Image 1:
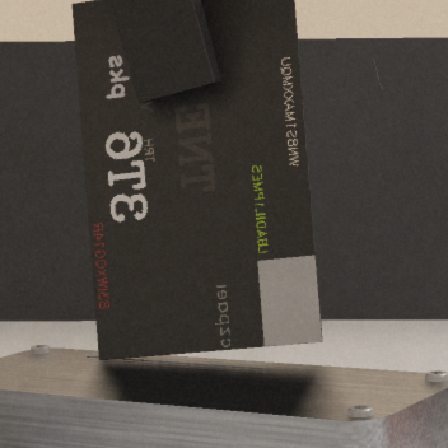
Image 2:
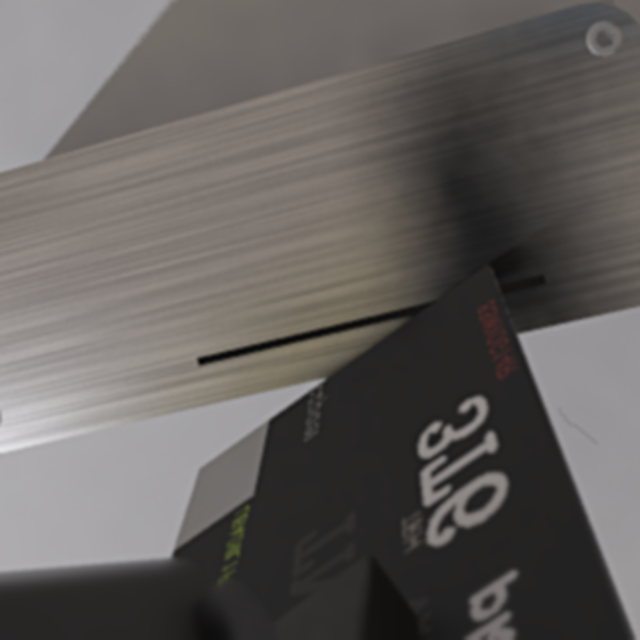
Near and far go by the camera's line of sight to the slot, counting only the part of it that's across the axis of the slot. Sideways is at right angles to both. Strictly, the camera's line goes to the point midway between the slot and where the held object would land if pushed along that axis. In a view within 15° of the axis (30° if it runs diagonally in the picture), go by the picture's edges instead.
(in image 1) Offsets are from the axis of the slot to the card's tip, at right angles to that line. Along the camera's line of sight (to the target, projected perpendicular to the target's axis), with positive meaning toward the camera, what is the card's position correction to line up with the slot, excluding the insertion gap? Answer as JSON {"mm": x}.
{"mm": 2}

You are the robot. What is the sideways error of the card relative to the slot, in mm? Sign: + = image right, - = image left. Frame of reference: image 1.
+7 mm

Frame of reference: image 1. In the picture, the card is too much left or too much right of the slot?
Too much right

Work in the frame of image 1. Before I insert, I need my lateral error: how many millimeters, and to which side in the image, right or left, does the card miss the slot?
7 mm, right

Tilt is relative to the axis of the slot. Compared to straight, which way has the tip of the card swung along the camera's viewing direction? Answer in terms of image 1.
Toward the camera

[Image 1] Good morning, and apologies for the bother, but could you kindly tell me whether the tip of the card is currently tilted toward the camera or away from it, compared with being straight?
Toward
